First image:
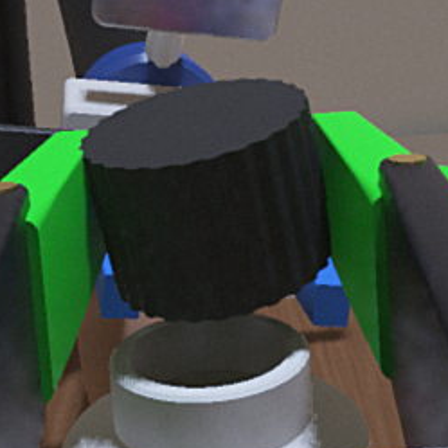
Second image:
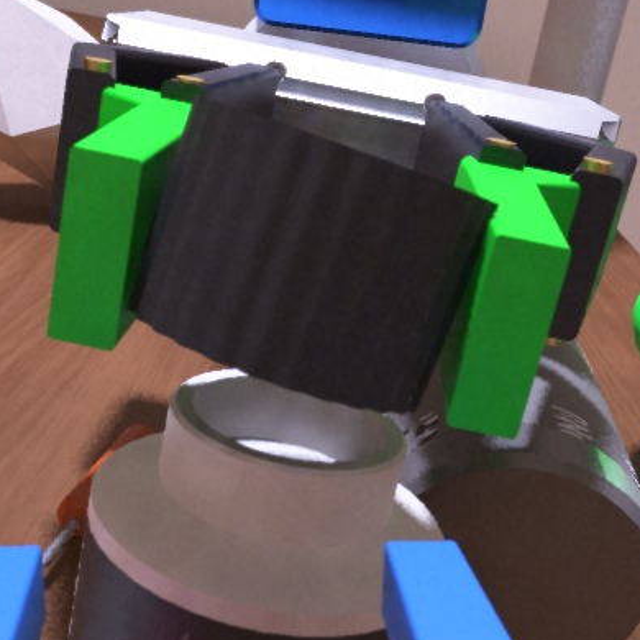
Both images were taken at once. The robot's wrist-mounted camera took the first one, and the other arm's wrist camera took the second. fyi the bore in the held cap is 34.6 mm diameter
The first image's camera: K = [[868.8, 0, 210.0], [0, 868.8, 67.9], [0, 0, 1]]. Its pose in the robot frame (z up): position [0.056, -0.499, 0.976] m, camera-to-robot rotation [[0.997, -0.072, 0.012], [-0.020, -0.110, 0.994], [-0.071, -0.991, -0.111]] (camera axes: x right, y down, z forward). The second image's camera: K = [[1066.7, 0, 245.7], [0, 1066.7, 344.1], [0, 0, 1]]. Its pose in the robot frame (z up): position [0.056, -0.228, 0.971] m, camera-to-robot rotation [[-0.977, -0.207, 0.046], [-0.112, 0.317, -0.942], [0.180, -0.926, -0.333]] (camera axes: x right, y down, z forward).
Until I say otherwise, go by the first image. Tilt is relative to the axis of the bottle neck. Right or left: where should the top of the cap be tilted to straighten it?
right

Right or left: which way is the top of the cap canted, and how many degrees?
Left, 8 degrees

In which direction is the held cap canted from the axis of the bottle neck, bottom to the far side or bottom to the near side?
Far side

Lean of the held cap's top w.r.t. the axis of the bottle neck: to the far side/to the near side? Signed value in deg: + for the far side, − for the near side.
-9

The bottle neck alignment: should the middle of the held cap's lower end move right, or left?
Left

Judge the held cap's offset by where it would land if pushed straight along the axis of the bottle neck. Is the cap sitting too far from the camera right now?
Yes

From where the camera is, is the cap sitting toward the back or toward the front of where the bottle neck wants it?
back

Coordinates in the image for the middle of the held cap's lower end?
(225, 258)

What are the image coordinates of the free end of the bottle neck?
(208, 348)

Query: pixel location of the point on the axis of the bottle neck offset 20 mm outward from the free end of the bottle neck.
(200, 230)

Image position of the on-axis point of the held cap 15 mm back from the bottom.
(206, 179)

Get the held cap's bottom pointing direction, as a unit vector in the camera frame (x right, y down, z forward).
[0.21, 0.94, 0.27]

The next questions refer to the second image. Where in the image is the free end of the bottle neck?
(289, 415)

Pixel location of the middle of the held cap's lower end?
(272, 350)

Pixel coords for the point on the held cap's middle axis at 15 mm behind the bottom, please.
(314, 237)

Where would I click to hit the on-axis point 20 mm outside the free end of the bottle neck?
(319, 276)

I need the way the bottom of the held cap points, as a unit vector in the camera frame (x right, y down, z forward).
[-0.33, 0.93, 0.18]

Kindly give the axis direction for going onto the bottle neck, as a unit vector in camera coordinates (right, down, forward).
[-0.18, 0.93, 0.33]

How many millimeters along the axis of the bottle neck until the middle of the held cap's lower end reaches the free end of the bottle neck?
11.9 mm

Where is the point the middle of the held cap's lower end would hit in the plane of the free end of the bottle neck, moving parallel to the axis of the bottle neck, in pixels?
(255, 436)

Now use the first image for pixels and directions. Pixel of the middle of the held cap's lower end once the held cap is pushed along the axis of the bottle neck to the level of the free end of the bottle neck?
(229, 323)

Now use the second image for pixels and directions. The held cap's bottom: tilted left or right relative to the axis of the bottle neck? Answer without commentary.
Left

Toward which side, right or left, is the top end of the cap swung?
right
